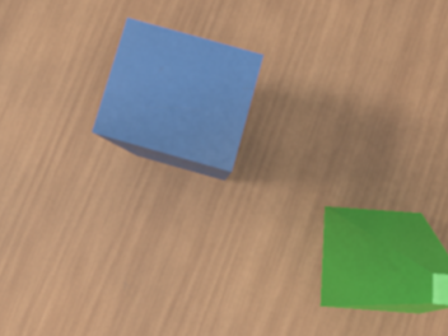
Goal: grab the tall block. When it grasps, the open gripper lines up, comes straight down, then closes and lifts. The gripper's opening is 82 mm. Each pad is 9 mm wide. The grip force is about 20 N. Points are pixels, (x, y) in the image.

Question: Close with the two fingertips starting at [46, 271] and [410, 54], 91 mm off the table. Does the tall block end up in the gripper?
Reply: No
